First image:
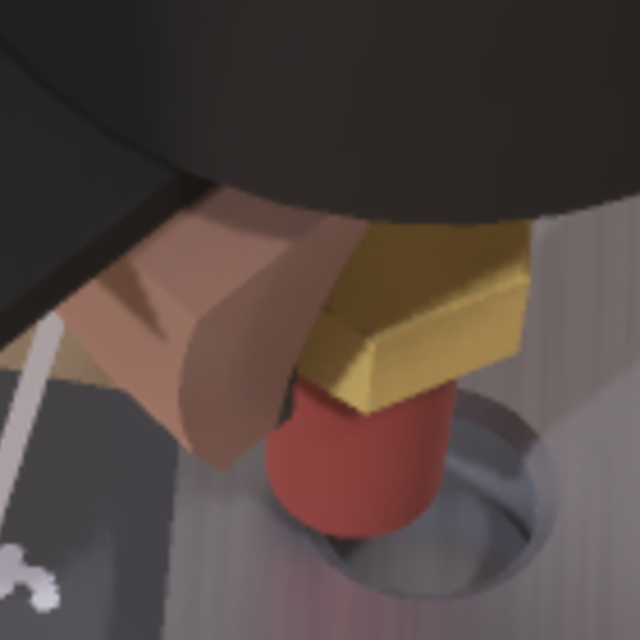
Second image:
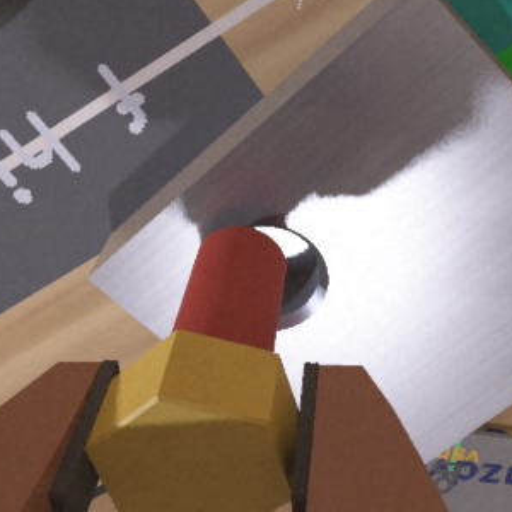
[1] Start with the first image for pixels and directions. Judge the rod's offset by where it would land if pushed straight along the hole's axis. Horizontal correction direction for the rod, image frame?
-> right

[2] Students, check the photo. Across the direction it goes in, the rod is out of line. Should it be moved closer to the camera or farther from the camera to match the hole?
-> Closer

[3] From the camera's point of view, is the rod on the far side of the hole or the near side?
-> The far side

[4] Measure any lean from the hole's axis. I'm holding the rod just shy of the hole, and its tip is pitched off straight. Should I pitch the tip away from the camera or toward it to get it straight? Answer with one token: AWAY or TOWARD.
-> TOWARD

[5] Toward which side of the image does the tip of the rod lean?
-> Left

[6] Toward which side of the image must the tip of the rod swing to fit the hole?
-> Right

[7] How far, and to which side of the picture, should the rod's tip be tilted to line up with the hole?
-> 3.0° to the right
